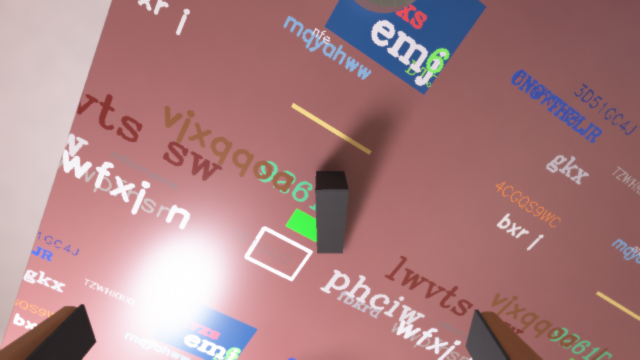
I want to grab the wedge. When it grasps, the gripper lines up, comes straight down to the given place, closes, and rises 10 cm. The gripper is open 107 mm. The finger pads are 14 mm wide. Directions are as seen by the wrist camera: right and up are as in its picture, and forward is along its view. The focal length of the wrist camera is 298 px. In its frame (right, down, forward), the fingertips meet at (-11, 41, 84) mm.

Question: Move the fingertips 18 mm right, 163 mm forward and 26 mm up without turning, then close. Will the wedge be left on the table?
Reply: No
